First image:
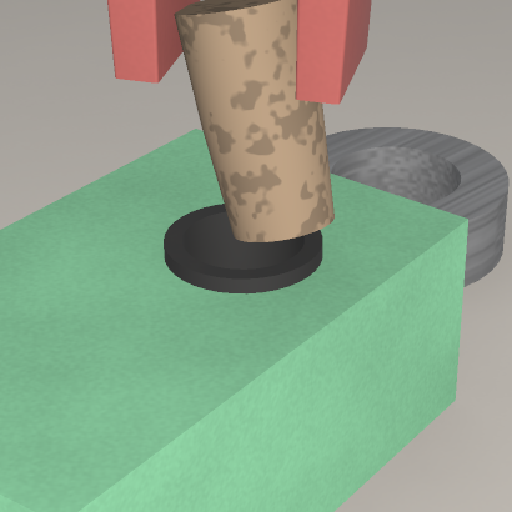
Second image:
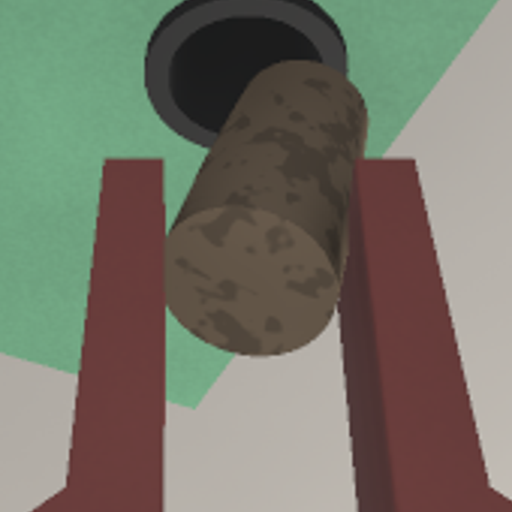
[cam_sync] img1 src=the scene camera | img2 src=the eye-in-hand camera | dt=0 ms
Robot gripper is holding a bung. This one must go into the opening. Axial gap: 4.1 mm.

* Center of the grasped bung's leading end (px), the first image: [284, 225]
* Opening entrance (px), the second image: [246, 78]
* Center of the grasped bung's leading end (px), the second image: [303, 117]

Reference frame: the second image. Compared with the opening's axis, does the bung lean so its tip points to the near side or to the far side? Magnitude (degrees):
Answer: Far side, 11°
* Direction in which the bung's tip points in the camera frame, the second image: [0.24, -0.60, 0.77]
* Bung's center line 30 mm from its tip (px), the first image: [241, 12]
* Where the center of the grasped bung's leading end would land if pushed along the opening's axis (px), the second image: [302, 93]
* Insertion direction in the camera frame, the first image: [-0.05, 0.84, 0.54]
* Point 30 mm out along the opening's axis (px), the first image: [239, 41]
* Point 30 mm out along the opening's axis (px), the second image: [251, 274]

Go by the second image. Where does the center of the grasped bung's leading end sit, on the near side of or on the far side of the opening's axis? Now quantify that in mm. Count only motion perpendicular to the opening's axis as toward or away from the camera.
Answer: Far side, 2.6 mm

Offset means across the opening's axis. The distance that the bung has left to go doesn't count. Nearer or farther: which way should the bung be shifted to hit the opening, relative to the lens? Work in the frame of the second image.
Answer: Nearer
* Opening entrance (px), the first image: [243, 238]
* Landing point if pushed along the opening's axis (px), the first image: [284, 250]
